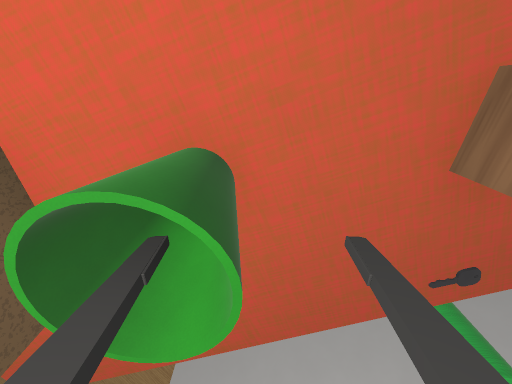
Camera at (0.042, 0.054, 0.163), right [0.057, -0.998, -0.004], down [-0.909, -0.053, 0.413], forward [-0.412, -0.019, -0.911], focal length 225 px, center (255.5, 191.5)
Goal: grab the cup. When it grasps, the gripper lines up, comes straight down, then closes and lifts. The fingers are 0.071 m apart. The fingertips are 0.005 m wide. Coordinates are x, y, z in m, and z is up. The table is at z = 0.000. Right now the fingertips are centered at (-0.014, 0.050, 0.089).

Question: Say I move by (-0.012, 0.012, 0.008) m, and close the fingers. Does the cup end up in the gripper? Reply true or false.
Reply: true

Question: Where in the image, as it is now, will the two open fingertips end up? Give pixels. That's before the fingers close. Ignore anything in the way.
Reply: (135, 275) and (315, 276)

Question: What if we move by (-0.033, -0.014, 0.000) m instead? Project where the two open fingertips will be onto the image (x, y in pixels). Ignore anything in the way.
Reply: (206, 298) and (358, 299)

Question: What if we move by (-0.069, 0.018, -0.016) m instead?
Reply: (159, 316) and (279, 317)

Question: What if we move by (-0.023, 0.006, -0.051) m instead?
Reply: (190, 220) and (299, 220)

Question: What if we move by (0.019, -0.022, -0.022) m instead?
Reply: (228, 179) and (383, 179)
